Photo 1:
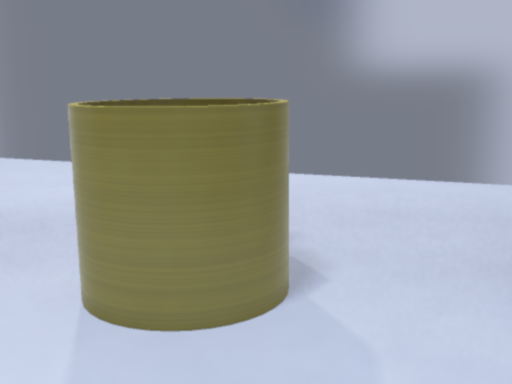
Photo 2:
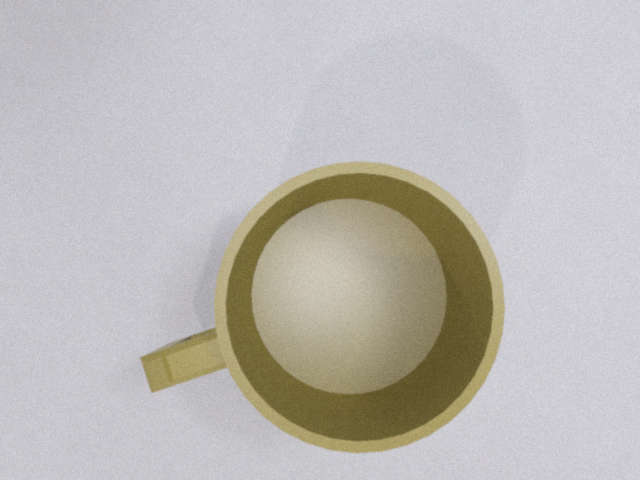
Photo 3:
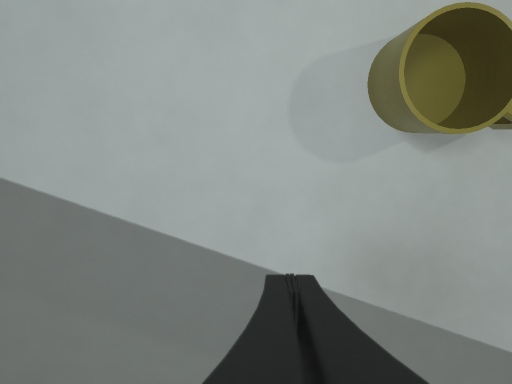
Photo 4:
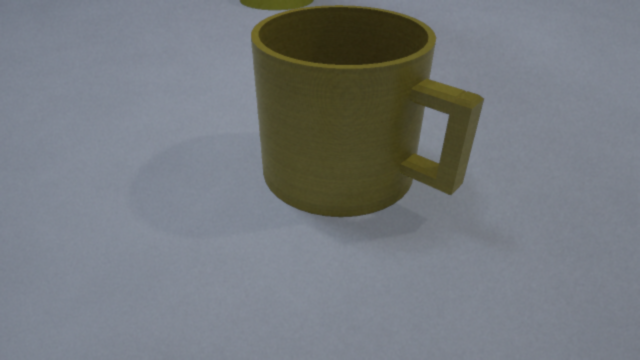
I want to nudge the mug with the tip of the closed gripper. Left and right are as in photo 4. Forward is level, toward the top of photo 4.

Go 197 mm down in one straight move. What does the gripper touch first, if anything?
Nothing
